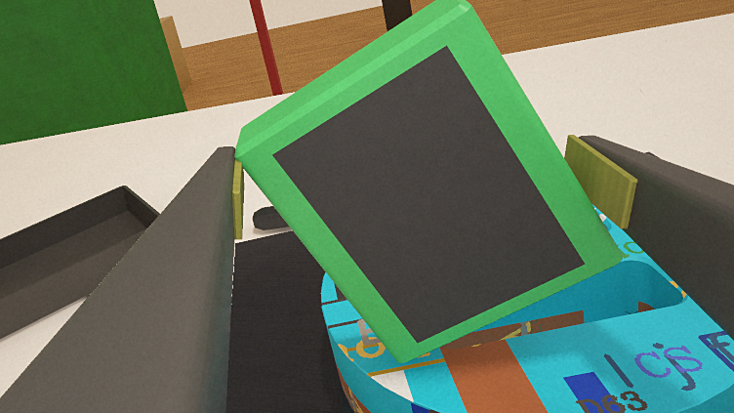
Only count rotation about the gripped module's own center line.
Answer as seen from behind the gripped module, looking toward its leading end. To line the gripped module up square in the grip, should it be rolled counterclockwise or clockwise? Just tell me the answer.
Counterclockwise
